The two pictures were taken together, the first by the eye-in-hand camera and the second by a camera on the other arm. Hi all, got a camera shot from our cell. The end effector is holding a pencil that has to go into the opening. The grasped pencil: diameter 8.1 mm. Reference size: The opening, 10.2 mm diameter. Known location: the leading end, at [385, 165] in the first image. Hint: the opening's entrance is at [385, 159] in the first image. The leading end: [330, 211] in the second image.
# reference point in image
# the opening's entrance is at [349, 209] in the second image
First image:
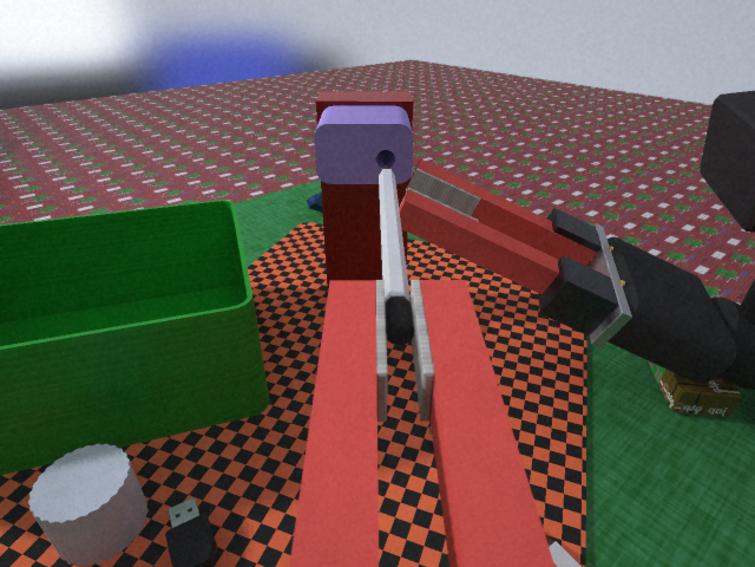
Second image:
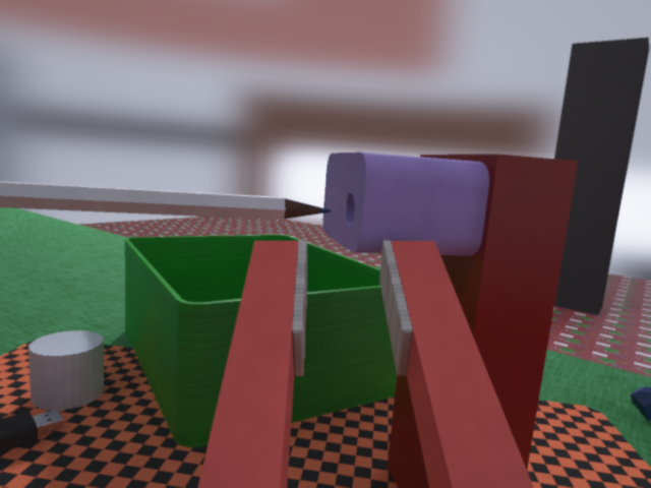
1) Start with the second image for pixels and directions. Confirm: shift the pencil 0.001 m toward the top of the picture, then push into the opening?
Yes. It's already straight, so go ahead.
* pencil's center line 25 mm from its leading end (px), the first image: [387, 182]
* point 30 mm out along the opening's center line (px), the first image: [387, 179]
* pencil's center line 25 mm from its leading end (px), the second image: [255, 207]
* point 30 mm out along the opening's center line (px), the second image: [259, 204]
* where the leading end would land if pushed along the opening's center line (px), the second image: [349, 211]
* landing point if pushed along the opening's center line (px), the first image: [385, 161]
